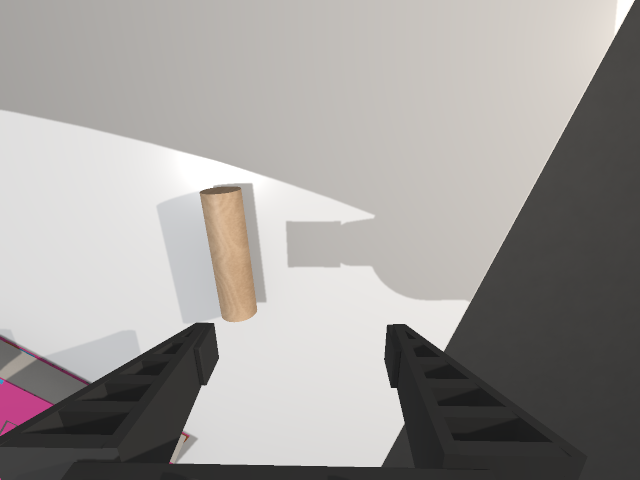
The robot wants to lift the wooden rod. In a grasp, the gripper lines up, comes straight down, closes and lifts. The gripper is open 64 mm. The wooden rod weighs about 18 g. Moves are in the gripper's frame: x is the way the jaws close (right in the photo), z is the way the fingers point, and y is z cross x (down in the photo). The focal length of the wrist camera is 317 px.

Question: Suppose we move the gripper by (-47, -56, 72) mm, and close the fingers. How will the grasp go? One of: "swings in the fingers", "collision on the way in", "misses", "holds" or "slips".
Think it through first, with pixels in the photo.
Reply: Open fingertips: (161, 167) and (280, 166)
Their height above the table: 13 mm
Way in: clear.
Between the pads: nothing. They close 4 mm to the side of it.
Answer: misses

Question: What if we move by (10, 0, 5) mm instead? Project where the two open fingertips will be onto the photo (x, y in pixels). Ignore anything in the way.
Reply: (246, 331) and (408, 333)

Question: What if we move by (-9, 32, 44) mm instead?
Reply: (234, 337) and (351, 338)
